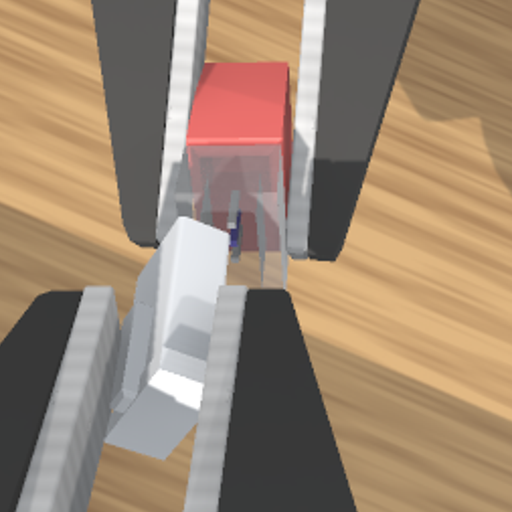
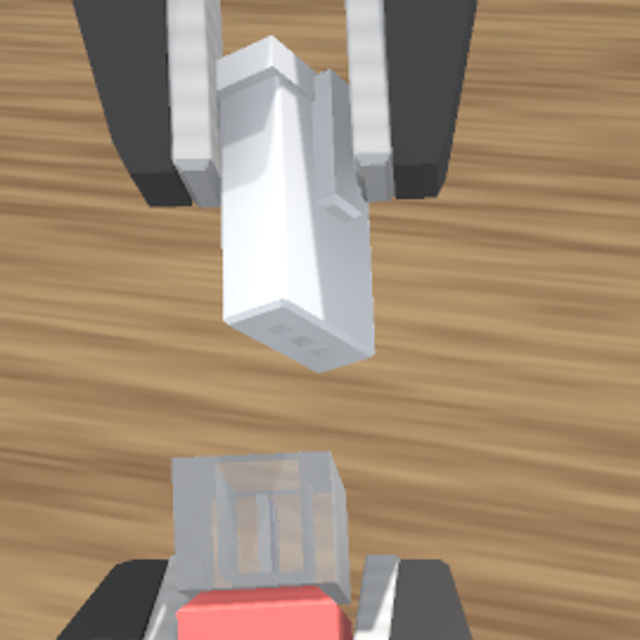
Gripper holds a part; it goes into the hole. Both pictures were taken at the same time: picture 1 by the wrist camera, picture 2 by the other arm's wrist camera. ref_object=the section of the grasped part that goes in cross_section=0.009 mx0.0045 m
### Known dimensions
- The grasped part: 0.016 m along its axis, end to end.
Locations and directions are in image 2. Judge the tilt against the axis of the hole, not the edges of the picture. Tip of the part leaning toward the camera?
Yes
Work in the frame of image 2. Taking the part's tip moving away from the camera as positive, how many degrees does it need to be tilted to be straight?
8.4°
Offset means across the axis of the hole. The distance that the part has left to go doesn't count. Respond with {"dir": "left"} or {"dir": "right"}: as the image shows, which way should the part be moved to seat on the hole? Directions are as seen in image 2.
{"dir": "left"}
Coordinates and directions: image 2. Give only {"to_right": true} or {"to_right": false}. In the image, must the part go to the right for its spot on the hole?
{"to_right": false}
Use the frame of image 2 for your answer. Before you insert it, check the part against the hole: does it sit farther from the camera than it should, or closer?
Closer
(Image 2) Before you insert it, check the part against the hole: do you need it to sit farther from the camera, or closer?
Farther
